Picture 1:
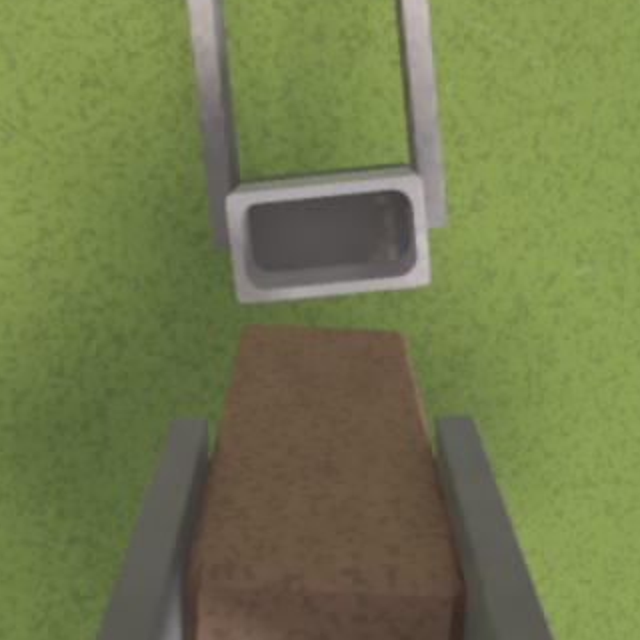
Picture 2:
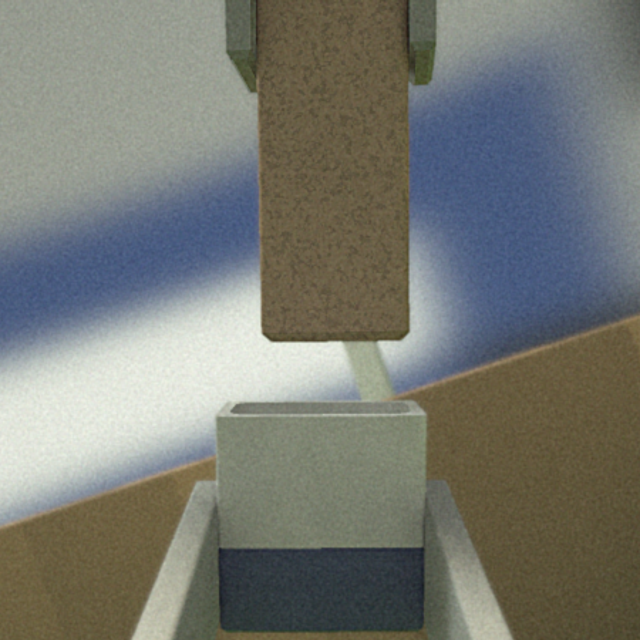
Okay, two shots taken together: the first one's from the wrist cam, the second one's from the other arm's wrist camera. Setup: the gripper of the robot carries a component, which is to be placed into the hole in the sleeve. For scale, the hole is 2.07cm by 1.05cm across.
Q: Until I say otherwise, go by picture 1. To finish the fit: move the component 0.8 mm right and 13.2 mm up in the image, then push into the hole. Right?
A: No. Swing the component's rear end 4° up in the image, pivoting on its leading end. Twist it 9° counterclockwise, as seen from its rear end. Then make that move, and guide it straight in.

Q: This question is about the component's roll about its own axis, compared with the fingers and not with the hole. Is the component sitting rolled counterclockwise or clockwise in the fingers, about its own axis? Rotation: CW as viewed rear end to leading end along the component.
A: clockwise

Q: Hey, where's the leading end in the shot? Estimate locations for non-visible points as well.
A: (321, 361)

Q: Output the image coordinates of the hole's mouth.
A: (328, 240)

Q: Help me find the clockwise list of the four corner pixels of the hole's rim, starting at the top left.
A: (237, 205), (411, 187), (418, 275), (247, 292)

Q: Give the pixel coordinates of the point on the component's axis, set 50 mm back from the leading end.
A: (322, 566)

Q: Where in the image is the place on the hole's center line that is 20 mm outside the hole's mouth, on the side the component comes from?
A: (327, 265)

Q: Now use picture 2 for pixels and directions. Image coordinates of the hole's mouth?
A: (320, 407)

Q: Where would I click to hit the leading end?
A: (336, 341)

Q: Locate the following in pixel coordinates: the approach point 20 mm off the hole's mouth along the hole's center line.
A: (319, 233)

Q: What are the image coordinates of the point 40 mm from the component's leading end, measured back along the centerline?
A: (333, 29)

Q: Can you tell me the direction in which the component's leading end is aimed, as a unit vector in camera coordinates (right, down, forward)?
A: [0.01, 1.00, 0.06]

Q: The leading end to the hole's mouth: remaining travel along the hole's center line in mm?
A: 7.0 mm

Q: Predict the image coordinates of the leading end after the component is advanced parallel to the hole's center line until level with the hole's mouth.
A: (336, 394)

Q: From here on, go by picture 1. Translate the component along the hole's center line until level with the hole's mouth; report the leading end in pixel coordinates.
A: (321, 348)
